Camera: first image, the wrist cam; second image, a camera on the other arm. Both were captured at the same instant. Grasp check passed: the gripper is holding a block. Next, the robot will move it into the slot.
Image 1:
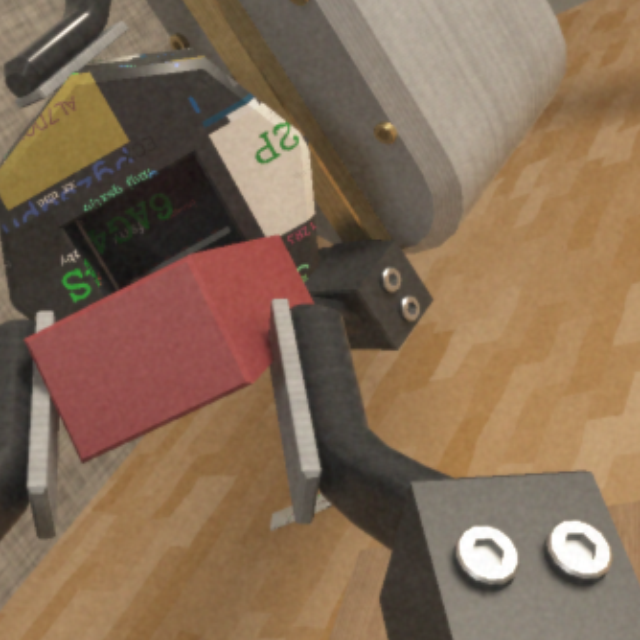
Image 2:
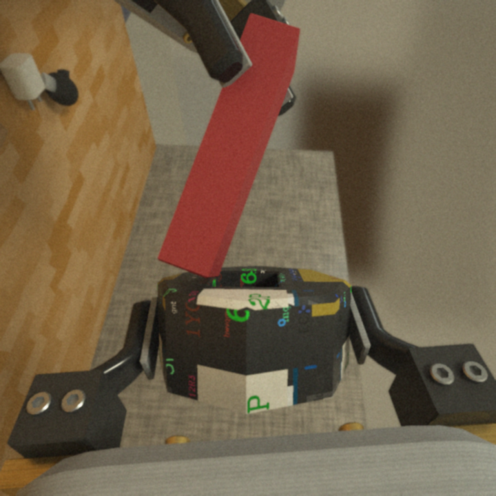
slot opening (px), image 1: [156, 240]
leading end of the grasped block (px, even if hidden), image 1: [246, 297]
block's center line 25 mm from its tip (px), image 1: [220, 312]
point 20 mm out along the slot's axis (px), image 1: [163, 272]
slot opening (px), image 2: [246, 277]
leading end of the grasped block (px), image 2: [190, 269]
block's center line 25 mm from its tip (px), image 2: [219, 192]
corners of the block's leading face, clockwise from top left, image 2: [159, 260], [177, 262], [216, 277], [205, 278]
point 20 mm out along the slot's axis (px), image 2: [246, 216]
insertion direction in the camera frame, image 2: [0.00, 1.00, 0.10]
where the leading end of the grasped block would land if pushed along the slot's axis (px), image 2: [190, 282]
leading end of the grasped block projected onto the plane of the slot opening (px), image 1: [243, 290]
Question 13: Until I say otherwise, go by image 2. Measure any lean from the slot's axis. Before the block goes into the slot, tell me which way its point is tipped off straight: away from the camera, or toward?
Toward
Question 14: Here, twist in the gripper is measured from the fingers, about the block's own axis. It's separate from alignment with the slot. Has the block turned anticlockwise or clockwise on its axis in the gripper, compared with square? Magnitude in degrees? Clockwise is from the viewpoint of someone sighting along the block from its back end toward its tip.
24 deg anticlockwise
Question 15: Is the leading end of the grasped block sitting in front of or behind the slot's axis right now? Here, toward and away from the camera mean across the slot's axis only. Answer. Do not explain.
in front
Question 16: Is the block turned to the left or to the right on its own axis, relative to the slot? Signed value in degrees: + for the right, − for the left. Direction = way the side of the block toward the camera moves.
-1
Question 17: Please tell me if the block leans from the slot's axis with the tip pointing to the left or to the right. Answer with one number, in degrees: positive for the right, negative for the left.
-21
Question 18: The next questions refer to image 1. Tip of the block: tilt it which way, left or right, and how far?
12° to the left
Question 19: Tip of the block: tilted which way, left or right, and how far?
12° to the right
